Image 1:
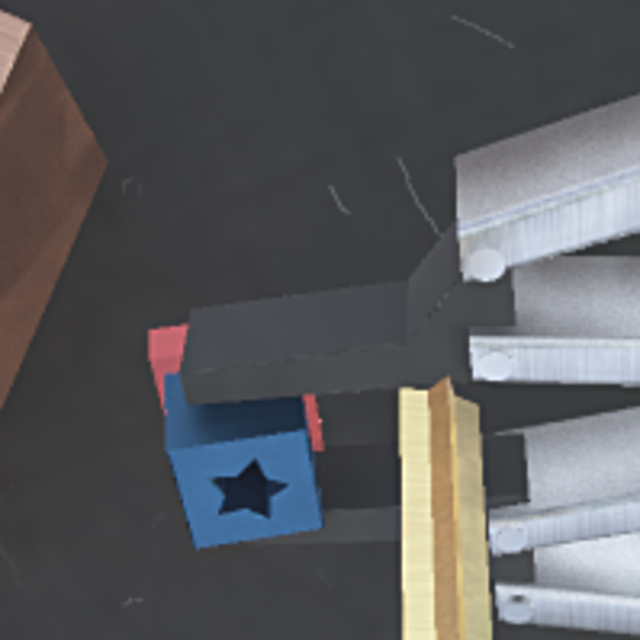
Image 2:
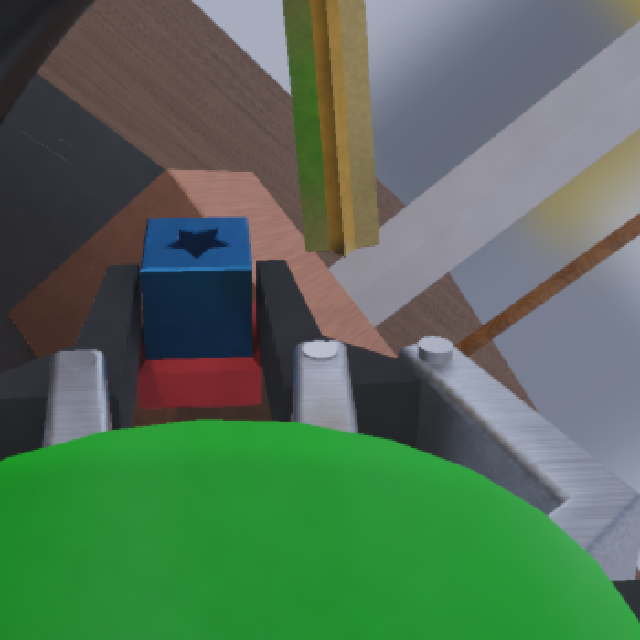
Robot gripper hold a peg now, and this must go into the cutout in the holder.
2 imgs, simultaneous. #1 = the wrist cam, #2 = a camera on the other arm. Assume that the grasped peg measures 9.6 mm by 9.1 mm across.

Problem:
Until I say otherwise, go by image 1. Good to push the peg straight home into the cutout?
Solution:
Not yet. Swing the peg's rear end 7.9 degrees right and 6.1 degrees toward the camera, pivoting on its leading end. Twist it 2.5 degrees counterclockwise, as seen from its rear end. Move the peg 24.8 mm left and 19.6 mm away from the camera. Then guide it straight in.
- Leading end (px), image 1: x=435, y=405
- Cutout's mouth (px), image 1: x=248, y=492
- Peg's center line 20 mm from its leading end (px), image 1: x=440, y=532
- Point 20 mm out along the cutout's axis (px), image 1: x=259, y=598
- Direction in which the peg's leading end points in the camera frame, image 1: [-0.05, -0.79, 0.62]
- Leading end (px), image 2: x=341, y=244
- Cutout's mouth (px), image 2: x=196, y=240
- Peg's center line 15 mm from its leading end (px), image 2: x=332, y=133
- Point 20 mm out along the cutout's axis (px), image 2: x=193, y=125
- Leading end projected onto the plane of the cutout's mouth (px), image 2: x=336, y=322
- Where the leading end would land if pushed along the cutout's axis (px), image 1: x=420, y=345
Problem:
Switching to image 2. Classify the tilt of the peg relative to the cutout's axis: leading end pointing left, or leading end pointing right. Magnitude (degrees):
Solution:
Right, 6.5 degrees
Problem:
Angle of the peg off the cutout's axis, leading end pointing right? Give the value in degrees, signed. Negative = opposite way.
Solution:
+6.5
